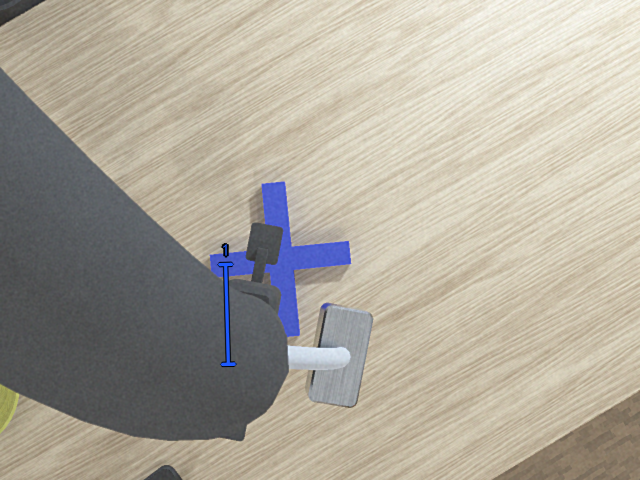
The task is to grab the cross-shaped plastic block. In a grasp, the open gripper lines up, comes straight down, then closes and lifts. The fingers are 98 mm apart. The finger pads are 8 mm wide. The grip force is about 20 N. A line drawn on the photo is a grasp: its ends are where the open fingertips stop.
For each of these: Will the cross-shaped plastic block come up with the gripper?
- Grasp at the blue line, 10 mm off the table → No.
